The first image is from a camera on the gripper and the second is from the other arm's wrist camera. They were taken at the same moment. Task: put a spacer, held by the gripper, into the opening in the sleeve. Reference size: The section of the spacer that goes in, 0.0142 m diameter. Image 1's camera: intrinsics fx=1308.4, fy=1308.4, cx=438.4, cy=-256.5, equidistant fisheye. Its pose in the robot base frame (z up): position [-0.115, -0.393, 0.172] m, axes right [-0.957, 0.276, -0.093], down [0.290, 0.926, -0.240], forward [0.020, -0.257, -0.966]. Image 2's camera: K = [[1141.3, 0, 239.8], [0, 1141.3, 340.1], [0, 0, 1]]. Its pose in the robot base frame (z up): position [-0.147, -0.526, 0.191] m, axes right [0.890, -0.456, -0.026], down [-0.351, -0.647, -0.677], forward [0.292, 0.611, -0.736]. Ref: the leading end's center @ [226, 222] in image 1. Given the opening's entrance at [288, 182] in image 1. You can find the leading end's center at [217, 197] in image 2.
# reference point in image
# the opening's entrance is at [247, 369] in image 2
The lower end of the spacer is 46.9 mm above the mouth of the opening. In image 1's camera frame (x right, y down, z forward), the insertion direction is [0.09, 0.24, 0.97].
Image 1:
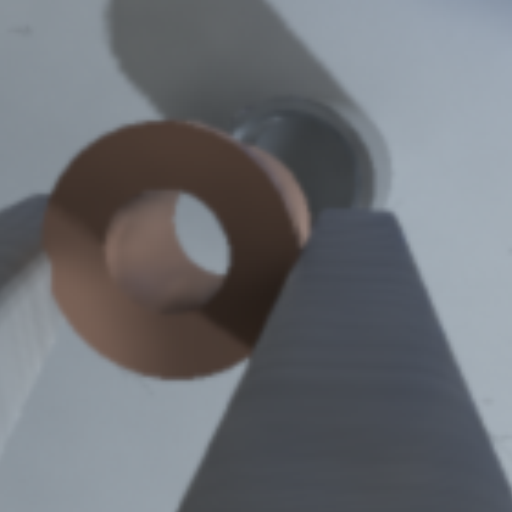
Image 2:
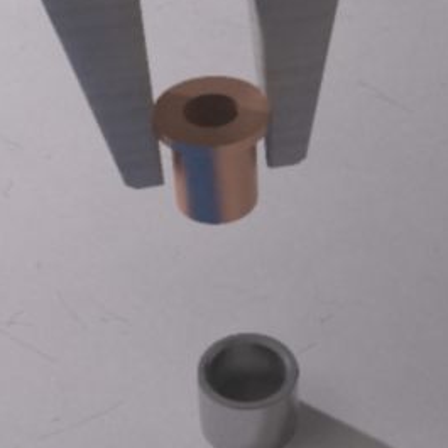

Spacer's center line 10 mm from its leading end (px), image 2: [214, 150]
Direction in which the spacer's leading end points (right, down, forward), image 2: [0.04, 0.68, 0.73]
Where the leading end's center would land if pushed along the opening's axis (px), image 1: [325, 177]
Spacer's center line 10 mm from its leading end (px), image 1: [195, 237]
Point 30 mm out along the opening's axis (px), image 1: [225, 208]
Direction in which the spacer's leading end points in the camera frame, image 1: [0.08, 0.23, 0.97]
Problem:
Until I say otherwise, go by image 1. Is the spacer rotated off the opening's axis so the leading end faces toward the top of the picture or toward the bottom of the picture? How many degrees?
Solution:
0 degrees
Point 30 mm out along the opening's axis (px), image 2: [243, 261]
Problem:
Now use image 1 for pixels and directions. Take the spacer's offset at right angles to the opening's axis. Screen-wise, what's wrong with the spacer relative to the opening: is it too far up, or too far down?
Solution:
It's too far up on the screen.
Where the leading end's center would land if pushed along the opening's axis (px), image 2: [226, 375]
